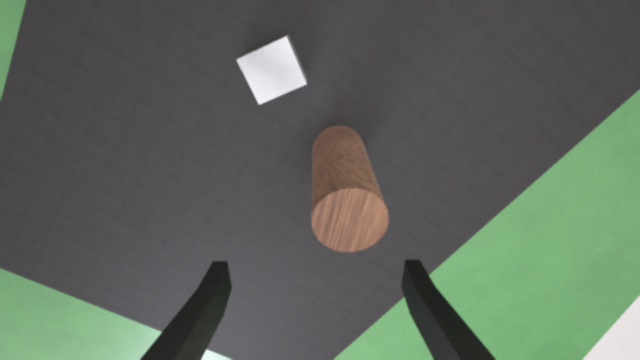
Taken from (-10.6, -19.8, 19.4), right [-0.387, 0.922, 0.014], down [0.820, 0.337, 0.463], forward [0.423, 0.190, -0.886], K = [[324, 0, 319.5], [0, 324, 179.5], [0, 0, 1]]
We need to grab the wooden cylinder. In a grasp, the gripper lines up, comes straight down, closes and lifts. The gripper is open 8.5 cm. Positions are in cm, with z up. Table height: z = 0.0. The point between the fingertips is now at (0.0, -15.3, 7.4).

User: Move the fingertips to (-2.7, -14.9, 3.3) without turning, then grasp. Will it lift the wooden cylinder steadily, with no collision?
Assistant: Yes.

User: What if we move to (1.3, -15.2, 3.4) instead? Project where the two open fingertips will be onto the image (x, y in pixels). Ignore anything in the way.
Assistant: (242, 242) and (379, 241)

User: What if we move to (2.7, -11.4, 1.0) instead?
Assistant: (293, 253) and (410, 252)
